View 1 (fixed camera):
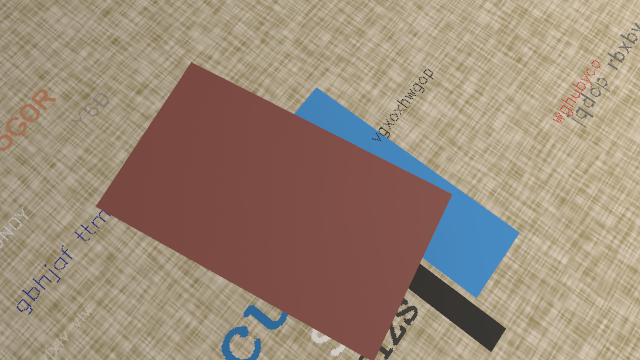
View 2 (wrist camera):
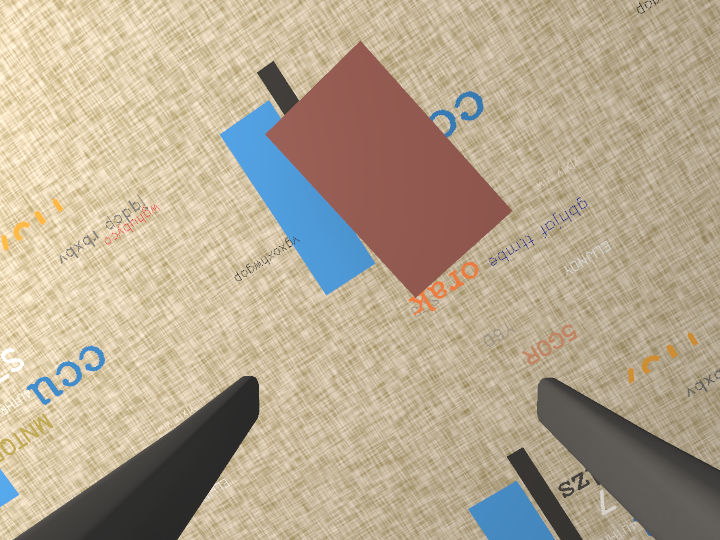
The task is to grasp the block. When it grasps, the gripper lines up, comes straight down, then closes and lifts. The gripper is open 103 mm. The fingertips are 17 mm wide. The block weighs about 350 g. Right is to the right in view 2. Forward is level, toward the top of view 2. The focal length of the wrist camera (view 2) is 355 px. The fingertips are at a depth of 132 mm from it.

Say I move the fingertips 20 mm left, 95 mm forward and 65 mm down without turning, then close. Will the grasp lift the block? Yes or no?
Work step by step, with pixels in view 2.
Open fingertips: [255, 172] and [448, 170]
Their height above the table: 35 mm
Way in: a finger hits the block at [467, 166].
Answer: No
